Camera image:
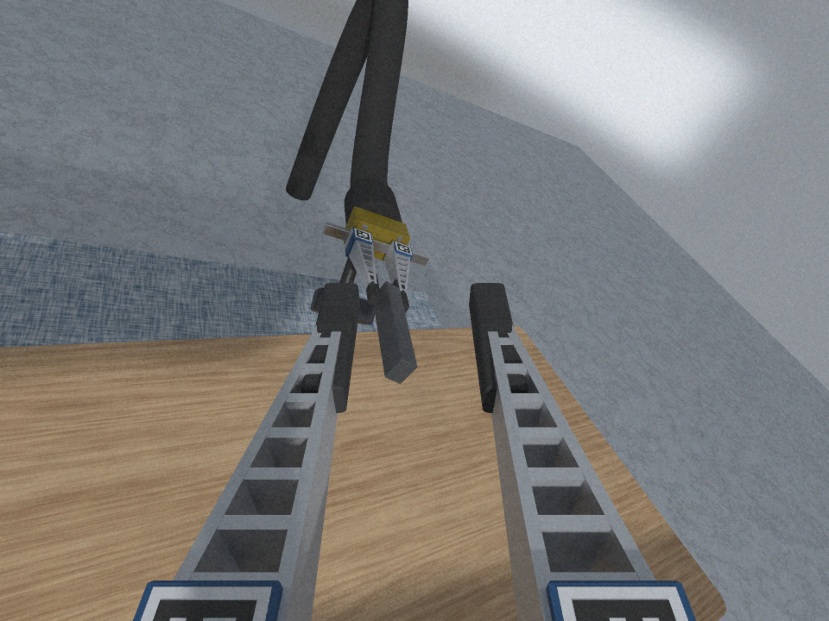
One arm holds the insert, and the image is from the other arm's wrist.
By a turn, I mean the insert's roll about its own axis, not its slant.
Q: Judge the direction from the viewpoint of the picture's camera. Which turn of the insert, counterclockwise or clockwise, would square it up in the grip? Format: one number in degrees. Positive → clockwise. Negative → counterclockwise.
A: -14
